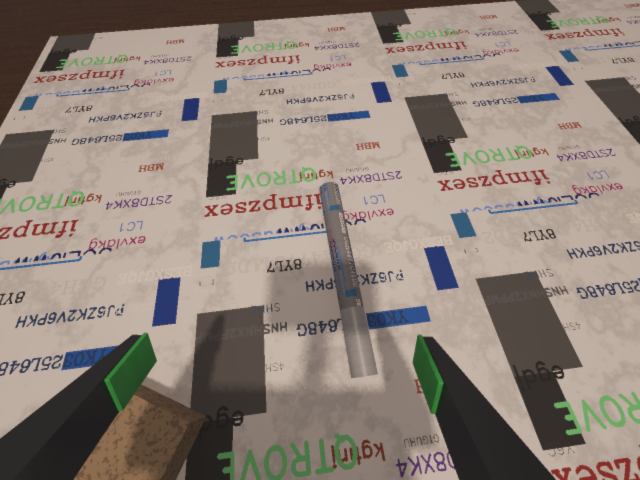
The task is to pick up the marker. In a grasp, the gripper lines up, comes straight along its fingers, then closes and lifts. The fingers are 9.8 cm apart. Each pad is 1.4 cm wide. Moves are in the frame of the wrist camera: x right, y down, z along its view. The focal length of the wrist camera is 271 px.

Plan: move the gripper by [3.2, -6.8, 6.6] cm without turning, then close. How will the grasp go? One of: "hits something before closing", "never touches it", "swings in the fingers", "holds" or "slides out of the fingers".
never touches it

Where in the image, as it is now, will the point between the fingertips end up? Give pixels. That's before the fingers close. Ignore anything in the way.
[350, 195]

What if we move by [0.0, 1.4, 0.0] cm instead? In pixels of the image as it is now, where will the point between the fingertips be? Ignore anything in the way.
[283, 383]

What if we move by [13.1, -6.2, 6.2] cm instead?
[514, 204]
